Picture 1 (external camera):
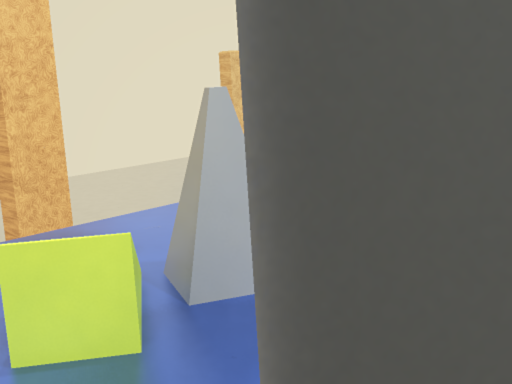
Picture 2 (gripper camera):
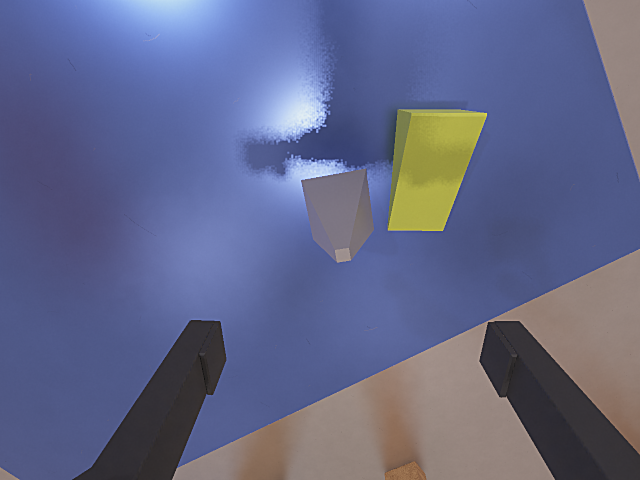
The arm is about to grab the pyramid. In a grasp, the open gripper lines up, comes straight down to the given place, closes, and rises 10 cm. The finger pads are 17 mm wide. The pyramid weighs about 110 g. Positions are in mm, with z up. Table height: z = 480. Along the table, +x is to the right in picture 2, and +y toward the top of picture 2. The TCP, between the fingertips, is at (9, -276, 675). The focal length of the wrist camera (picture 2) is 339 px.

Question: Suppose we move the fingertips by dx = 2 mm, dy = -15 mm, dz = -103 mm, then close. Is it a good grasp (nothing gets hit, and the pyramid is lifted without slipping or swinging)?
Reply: Yes

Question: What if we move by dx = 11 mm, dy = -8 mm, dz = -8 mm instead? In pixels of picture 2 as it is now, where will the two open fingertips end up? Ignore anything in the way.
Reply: (261, 343) and (498, 344)

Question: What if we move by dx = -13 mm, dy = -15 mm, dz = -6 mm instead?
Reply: (197, 362) and (431, 363)

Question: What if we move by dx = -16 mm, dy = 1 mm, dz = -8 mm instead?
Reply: (184, 322) and (427, 323)

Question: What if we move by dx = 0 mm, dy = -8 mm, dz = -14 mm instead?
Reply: (236, 334) and (463, 334)

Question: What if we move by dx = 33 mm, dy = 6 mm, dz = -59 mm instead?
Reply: (323, 250) and (503, 250)

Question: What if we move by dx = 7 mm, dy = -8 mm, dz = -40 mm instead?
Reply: (265, 295) and (457, 296)

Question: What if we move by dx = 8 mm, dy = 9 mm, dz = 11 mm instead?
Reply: (238, 340) and (532, 341)

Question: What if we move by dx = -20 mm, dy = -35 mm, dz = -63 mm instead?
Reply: (227, 312) and (385, 313)
